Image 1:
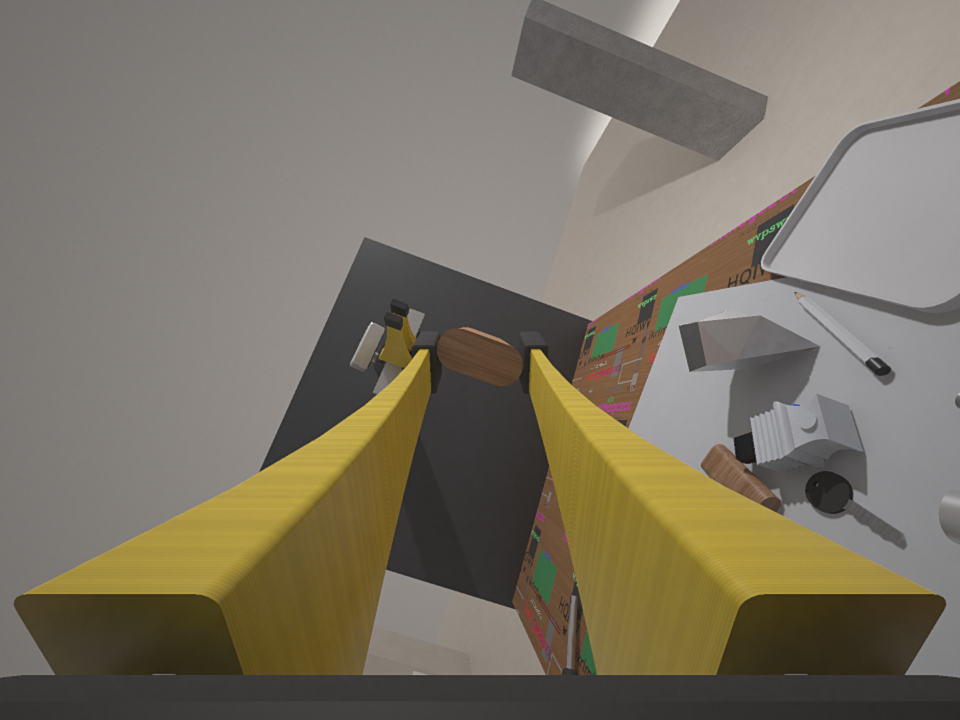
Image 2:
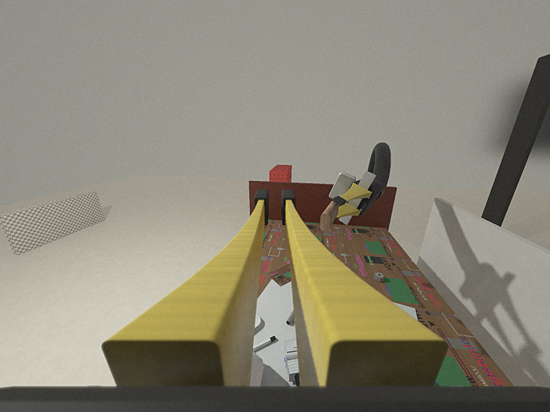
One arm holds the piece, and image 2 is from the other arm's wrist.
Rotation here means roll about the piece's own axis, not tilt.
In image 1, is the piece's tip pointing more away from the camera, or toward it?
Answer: away

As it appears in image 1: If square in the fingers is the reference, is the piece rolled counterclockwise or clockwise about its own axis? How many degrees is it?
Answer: clockwise, 20°

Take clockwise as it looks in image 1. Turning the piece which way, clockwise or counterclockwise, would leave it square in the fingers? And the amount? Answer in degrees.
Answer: counterclockwise, 20°
